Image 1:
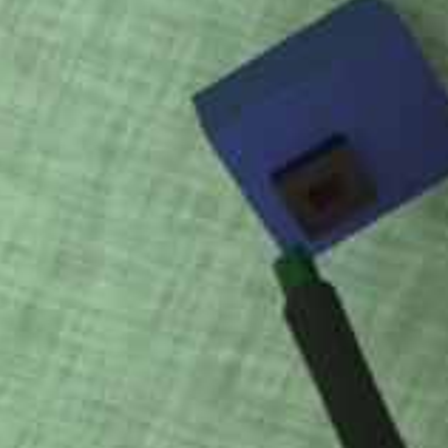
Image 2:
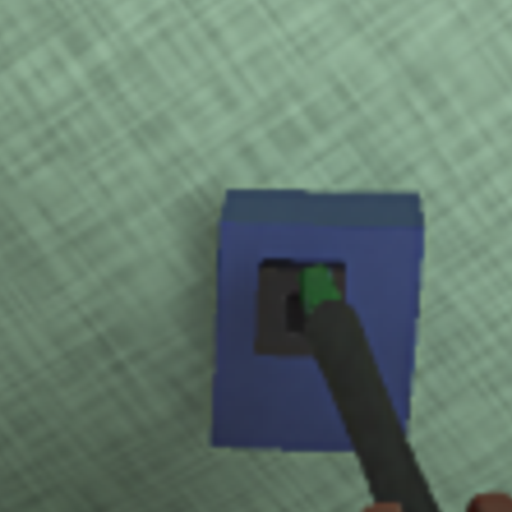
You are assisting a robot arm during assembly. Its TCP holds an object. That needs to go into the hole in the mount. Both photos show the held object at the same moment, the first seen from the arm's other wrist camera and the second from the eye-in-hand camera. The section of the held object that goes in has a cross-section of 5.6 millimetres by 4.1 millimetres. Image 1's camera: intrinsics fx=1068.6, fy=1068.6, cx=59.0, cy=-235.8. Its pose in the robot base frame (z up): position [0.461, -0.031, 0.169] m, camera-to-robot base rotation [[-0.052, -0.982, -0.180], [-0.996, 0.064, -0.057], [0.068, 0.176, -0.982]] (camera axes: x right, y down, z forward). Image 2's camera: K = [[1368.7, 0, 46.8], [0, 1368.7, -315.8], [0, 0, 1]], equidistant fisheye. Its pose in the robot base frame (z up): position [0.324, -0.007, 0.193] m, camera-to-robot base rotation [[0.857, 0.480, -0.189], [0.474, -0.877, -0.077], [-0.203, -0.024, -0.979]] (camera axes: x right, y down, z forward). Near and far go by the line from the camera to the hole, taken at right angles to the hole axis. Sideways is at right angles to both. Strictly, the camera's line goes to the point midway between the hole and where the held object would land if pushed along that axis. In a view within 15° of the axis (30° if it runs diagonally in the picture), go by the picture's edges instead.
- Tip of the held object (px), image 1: (292, 262)
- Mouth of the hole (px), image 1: (328, 192)
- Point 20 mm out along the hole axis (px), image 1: (373, 274)
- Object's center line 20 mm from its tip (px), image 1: (324, 335)
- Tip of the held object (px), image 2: (314, 285)
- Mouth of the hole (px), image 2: (300, 313)
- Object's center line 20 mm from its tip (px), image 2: (344, 358)
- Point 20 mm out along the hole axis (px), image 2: (294, 380)
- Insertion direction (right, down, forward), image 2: [0.20, 0.02, 0.98]
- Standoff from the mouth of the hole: 12 mm
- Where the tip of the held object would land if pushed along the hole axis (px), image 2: (316, 251)
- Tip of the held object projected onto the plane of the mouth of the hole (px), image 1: (271, 215)
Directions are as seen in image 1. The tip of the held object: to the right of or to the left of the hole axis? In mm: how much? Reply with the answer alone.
10 mm left
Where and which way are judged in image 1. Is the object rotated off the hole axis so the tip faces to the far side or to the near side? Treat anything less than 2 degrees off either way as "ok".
Far side
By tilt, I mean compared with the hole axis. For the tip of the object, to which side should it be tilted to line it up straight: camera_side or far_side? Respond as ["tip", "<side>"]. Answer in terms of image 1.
["tip", "camera_side"]
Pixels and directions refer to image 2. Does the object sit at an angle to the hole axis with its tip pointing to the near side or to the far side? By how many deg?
1 degree to the near side
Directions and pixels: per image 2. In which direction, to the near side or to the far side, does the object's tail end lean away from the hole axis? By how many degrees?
1 degree to the far side
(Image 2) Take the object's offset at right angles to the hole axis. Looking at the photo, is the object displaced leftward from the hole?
No
